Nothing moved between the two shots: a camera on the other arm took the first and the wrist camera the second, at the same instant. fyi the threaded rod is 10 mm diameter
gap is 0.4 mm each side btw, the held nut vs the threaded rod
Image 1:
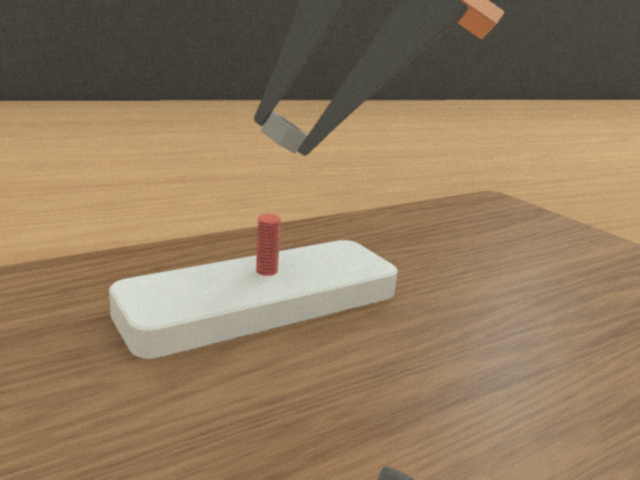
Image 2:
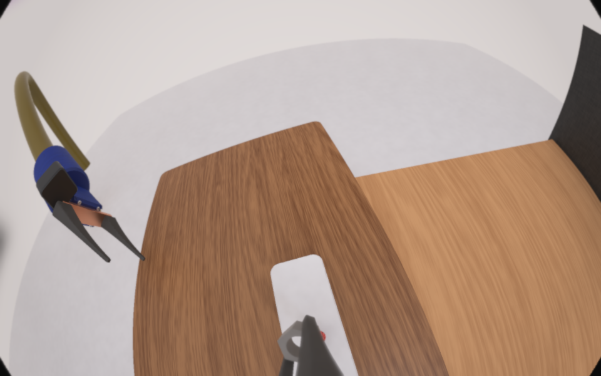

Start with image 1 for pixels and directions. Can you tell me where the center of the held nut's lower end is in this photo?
[277, 141]

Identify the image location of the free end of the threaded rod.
[269, 217]

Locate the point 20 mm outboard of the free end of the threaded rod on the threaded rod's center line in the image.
[271, 171]

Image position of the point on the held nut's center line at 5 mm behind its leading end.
[284, 130]

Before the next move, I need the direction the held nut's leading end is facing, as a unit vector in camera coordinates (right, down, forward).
[-0.56, 0.80, 0.21]

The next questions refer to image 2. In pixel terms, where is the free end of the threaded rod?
[314, 336]

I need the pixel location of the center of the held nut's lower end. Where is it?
[304, 337]

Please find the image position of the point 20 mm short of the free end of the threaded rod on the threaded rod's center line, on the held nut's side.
[309, 335]

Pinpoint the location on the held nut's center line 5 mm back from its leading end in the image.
[301, 343]

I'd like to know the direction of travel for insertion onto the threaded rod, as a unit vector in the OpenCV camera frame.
[0.18, 0.65, 0.74]

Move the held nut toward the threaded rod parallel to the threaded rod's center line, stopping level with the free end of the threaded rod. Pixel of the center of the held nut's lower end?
[313, 339]

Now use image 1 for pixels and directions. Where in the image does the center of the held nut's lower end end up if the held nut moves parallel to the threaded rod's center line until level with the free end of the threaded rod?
[273, 218]

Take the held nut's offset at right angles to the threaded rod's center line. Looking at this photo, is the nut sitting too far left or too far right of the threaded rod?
It's sitting too far right.

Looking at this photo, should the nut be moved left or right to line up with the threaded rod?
It should be moved left.

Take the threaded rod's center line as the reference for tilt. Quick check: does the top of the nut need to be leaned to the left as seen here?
Yes.

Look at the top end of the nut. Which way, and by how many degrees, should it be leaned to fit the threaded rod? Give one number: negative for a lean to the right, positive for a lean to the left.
+30°

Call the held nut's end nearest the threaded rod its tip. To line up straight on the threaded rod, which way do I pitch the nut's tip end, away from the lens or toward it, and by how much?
Away from the lens, 5°

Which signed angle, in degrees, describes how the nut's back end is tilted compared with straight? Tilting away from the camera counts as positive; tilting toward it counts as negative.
+5°

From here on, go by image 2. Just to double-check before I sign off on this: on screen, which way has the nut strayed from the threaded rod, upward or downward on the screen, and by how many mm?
Downward, 1.7 mm

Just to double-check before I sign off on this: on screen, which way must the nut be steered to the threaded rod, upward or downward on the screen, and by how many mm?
Upward, 1.7 mm
